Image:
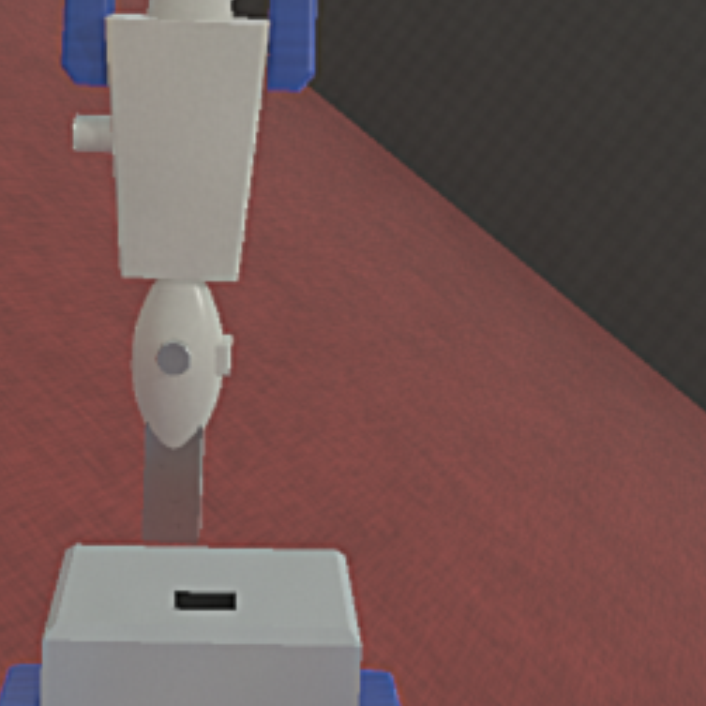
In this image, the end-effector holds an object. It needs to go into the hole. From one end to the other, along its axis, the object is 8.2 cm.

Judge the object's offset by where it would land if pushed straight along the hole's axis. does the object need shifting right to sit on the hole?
yes
